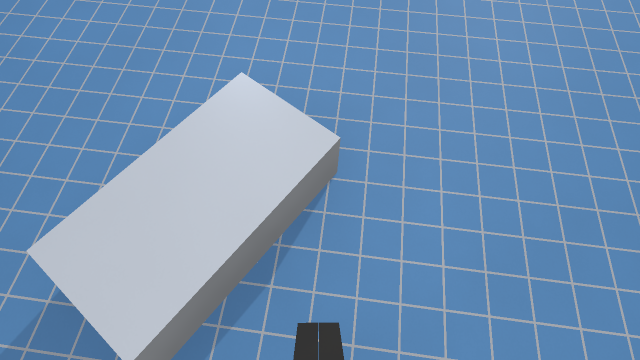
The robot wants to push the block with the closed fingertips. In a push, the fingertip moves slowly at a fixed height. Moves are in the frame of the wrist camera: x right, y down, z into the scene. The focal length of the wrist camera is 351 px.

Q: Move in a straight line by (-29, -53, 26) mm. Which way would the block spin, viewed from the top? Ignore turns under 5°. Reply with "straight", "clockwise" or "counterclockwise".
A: counterclockwise

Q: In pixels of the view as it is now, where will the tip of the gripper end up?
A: (250, 189)

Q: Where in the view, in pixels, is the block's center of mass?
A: (207, 205)

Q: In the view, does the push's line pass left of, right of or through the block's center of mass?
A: Right of it

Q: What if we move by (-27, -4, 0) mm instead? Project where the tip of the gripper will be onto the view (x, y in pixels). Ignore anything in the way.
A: (238, 335)
